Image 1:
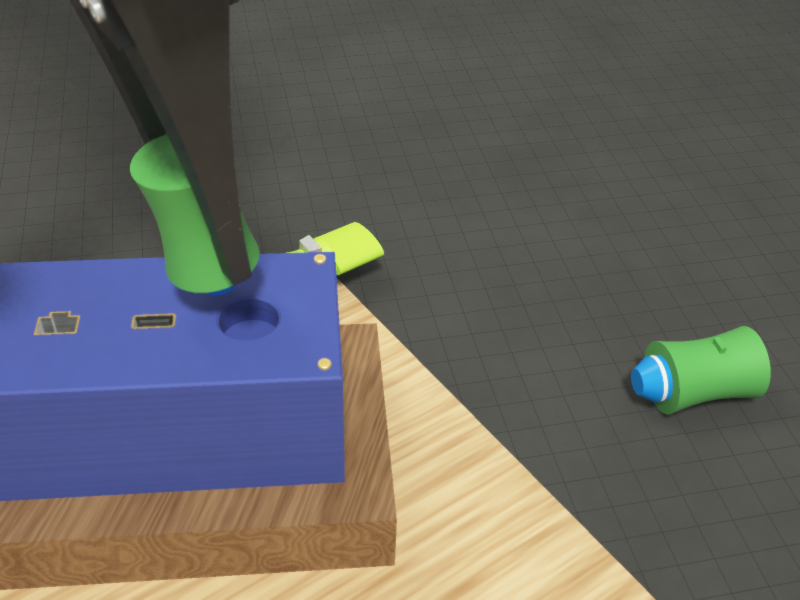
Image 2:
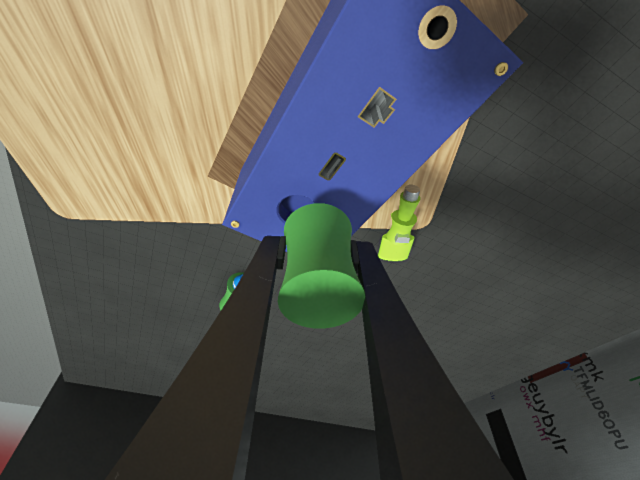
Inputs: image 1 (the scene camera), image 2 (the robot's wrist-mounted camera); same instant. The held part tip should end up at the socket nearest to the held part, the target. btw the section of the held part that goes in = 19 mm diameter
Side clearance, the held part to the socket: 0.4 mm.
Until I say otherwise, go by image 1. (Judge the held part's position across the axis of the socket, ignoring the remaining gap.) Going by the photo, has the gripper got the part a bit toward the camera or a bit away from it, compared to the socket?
A bit away from the camera, 7.2 mm.

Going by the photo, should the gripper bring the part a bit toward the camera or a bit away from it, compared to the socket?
A bit toward the camera, 7.2 mm.

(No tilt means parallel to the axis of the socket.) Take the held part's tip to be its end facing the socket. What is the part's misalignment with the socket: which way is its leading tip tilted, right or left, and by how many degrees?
Right, 7 degrees

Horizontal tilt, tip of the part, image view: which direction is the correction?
Left

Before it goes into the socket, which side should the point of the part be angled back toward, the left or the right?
It should be angled back toward the left.

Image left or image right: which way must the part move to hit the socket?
Image right
